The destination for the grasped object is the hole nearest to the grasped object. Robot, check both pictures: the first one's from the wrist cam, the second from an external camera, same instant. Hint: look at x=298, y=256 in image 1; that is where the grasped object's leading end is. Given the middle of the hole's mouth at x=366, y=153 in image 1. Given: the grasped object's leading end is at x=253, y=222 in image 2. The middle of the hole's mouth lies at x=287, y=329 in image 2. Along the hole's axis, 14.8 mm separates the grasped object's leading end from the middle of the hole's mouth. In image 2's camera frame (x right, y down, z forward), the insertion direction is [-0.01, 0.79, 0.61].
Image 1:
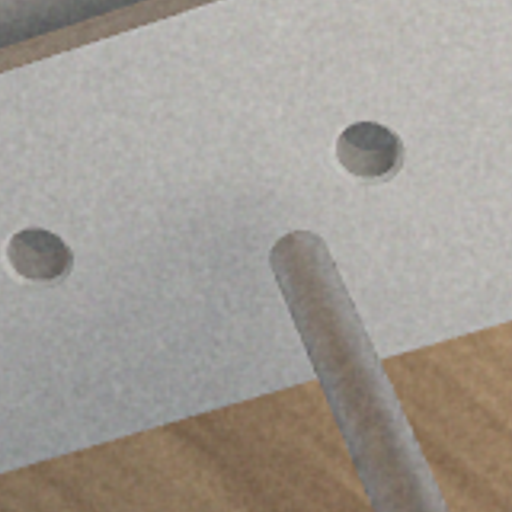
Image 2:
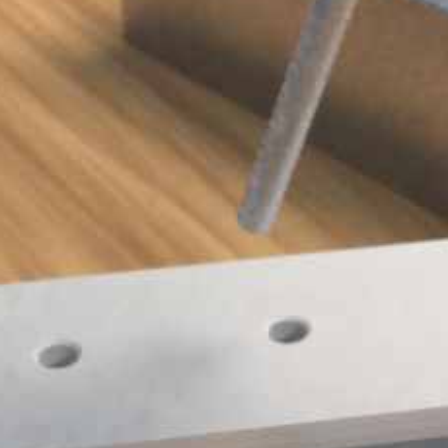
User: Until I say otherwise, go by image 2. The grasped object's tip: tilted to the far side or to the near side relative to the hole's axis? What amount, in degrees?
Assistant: 4 degrees to the far side

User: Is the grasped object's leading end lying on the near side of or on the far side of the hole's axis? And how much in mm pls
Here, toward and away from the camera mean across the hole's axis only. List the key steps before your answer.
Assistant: Image 2: tip at x=253, y=222, hole at x=287, y=329
Image 1: tip at x=298, y=256, hole at x=366, y=153
Let g be the gap along the axis, d the offset away from image 2's camera, and s the offset to the right in image 2
s ≈ -3.7 mm
In image 2 it looks 12.4 mm out along the axis: 0.8 g + 0.6 d + 0.01 s = 12.4
In image 1 it looks 7.8 mm out along the axis: 0.5 g - 0.81 d - 0.3 s = 7.8
Solving: g = 14.9 mm, d = 0.9 mm
Answer: 0.9 mm to the far side

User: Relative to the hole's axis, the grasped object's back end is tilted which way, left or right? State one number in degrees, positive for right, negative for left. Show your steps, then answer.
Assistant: Tip at x=253, y=222
20 mm back along its center line: x=305, y=81
If it were straight, that would be at x=249, y=68
The difference has a component of 55.0 px right
At about 9.19 px/mm, that's 55.0 / 9.19 = 6.0 mm
Its back end leans asin(6.0 / 20) = 17° that way, so its tip points left
Answer: 17
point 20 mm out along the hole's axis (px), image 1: x=348, y=298
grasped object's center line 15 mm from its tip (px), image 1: x=350, y=373
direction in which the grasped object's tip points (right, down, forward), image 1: [-0.28, -0.54, 0.80]
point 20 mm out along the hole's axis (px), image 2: x=285, y=188
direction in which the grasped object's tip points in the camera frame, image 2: [-0.31, 0.71, 0.63]
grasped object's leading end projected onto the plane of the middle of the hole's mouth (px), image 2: x=256, y=325
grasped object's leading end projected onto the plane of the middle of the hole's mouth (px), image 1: x=315, y=151
